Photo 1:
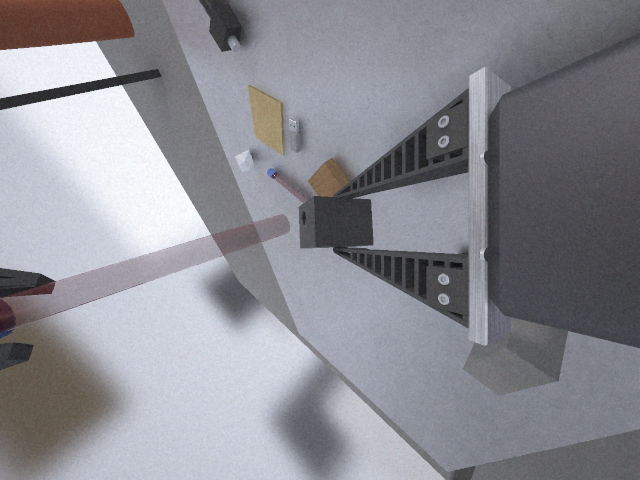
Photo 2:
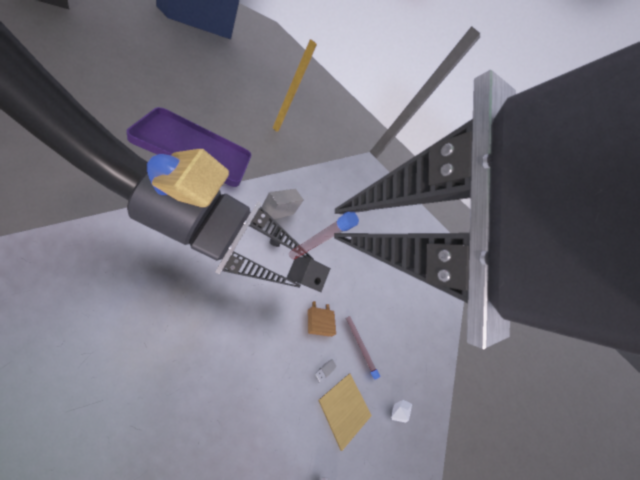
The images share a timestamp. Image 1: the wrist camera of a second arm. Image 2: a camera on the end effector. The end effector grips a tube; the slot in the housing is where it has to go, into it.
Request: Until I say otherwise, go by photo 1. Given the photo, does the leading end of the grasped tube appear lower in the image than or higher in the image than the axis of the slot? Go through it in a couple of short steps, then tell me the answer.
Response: Tip at [285, 223], slot at [303, 218]
Gap along the axis ≈ 28.8 mm
Pushed straight in, it lands at [341, 224]
Its miss has a component of 4.7 px down in the image
Scale that way ≈ 1.58 px/mm
Offset = 4.7 / 1.58 = 3.0 mm
Final answer: Lower
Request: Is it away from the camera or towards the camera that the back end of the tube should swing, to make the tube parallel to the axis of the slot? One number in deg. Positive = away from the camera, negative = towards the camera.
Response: 10
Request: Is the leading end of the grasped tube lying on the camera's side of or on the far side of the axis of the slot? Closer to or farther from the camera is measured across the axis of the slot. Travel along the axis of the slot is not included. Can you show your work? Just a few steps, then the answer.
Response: Photo 1: tip at [285, 223], slot at [303, 218]
Photo 2: tip at [292, 255], slot at [318, 281]
Let g be the gap along the axis, d the offset away from photo 1's camera, and s the offset downward in photo 1
s ≈ 3.0 mm
In photo 1 it looks 8.1 mm out along the axis: 0.95 g + 0.31 d = 8.1
In photo 2 it looks -34.5 mm out along the axis: 0.54 g + 0.82 d + 0.19 s = -34.5
Solving: g = 28.6 mm, d = -61.6 mm
Final answer: Camera's side
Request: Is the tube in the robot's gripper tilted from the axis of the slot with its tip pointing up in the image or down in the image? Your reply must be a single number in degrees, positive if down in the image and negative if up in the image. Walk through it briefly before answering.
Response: Tip at [285, 223]
50 mm back along its center line: [160, 263]
If it were straight, that would be at [156, 221]
The difference has a component of 40.1 px down in the image
At about 2.71 px/mm, that's 40.1 / 2.71 = 14.8 mm
Its back end leans asin(14.8 / 50) = 17° that way, so its tip points up in the image
Final answer: -17
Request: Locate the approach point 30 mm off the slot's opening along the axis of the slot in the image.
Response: [263, 217]
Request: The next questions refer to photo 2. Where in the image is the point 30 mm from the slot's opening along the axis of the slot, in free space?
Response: [331, 285]
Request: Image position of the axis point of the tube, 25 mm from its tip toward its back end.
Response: [303, 248]
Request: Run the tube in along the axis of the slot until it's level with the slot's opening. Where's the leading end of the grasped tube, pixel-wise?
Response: [282, 253]
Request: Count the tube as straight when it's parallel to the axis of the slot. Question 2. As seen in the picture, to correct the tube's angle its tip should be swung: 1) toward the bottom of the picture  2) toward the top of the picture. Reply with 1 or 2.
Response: 2
